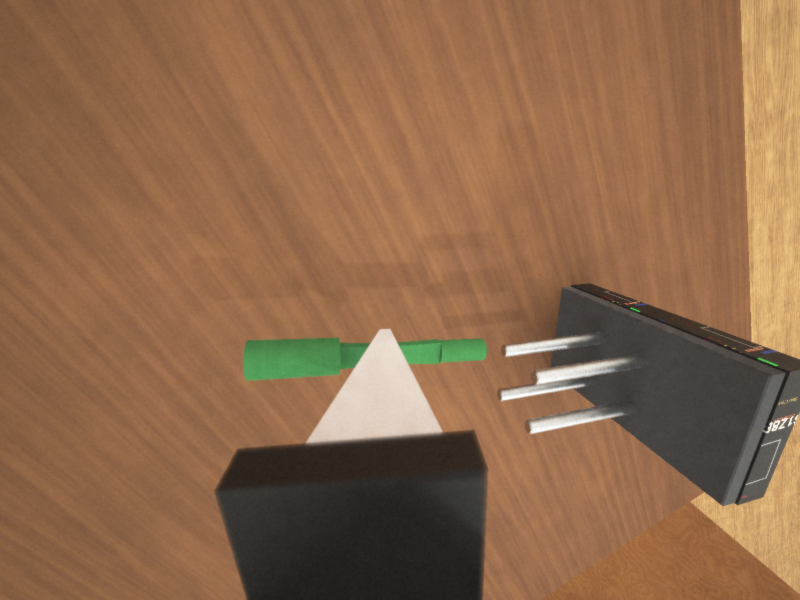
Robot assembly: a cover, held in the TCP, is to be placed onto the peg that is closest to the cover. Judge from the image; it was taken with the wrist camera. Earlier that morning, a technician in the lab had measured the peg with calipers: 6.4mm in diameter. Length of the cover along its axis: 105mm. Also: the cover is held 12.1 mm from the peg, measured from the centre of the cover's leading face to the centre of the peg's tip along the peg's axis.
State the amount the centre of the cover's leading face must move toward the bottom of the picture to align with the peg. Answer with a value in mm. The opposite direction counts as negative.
2
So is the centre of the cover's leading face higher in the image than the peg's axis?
Yes
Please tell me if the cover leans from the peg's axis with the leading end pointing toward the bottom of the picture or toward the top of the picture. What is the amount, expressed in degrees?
Down, 4°
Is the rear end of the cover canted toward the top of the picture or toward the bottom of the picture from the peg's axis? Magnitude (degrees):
Up, 4°
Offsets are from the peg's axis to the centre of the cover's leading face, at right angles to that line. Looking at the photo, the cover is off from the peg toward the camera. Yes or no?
Yes
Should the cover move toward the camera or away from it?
away
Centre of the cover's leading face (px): (482, 349)
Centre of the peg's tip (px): (503, 351)
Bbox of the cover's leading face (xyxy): [477, 338, 487, 360]
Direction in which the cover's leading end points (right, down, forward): [0.97, -0.01, 0.24]
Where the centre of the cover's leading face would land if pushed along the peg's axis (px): (504, 346)
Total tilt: 4°
